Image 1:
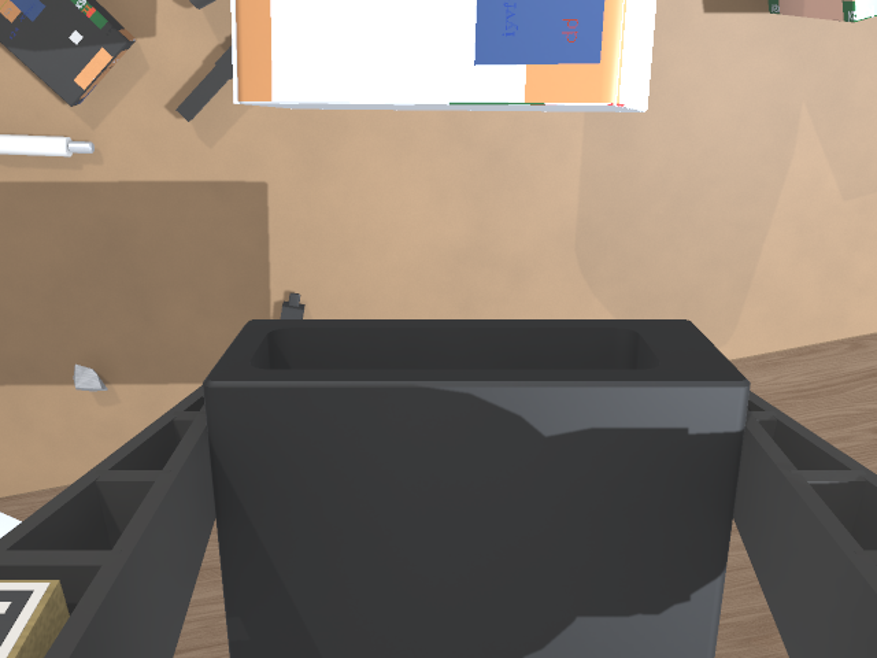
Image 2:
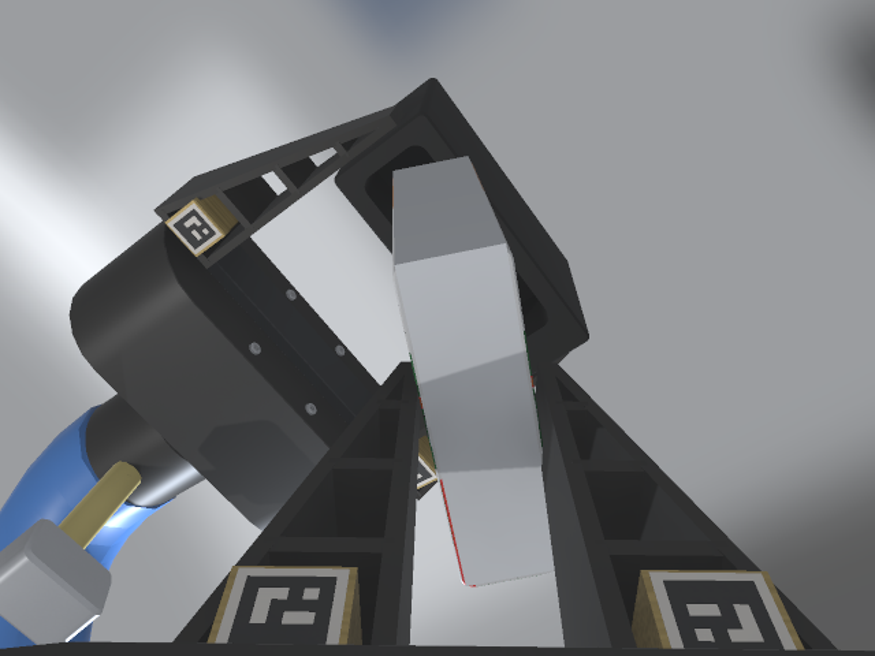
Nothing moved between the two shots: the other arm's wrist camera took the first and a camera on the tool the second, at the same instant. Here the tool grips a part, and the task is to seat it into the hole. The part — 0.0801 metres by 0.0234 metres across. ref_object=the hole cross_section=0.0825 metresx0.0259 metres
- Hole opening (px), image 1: (454, 347)
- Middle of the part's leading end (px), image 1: (431, 107)
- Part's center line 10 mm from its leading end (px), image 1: (433, 53)
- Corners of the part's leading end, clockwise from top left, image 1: (230, 103), (620, 105), (650, 112), (298, 109)
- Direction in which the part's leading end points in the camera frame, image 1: [-0.03, 0.97, 0.22]
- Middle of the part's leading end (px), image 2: (455, 293)
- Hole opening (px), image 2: (459, 254)
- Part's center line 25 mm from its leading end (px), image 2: (462, 326)
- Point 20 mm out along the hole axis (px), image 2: (458, 275)
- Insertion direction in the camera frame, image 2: [0.04, -0.43, 0.90]
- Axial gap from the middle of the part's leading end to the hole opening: 48.7 mm
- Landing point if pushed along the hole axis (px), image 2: (458, 240)
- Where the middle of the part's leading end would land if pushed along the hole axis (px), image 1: (432, 342)

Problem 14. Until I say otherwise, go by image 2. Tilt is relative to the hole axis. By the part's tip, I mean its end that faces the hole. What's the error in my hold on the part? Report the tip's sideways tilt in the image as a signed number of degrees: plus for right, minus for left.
-5°

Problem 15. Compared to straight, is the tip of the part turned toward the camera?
No

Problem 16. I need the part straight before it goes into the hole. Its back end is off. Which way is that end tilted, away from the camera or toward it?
Toward the camera.

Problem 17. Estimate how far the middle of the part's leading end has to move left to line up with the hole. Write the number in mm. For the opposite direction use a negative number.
-0.6

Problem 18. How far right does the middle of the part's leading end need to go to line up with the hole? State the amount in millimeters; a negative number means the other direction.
0.6

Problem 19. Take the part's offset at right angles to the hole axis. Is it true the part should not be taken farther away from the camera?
No

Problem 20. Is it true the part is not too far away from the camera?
Yes

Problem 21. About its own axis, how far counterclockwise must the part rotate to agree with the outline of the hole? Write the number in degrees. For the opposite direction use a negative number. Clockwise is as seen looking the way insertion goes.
26

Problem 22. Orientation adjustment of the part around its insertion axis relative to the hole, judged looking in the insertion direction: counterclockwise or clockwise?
counterclockwise

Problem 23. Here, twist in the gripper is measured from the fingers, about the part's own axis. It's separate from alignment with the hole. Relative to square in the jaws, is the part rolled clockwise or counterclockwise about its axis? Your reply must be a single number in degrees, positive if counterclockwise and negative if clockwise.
11

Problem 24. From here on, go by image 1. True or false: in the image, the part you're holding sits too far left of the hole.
True

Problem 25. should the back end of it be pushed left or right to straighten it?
left

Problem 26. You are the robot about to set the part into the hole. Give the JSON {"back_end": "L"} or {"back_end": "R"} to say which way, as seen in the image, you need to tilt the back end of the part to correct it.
{"back_end": "L"}

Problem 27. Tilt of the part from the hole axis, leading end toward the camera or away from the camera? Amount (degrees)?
6 deg toward
